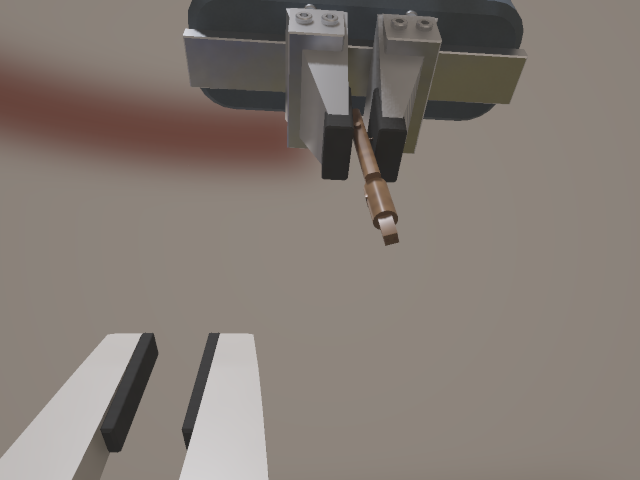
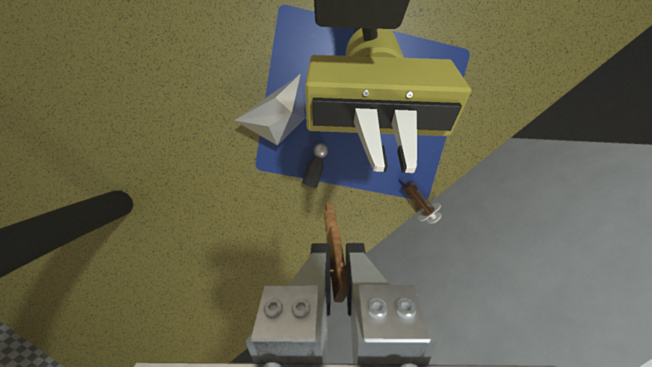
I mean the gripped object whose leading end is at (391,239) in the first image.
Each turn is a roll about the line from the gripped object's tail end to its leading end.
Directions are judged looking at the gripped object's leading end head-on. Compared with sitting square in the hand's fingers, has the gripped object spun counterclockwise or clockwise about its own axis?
counterclockwise
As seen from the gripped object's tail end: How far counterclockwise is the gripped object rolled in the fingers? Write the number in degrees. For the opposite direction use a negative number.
-17
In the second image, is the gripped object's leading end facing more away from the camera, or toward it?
away
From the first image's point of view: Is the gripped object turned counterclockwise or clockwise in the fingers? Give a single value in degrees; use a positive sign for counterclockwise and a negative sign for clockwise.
17
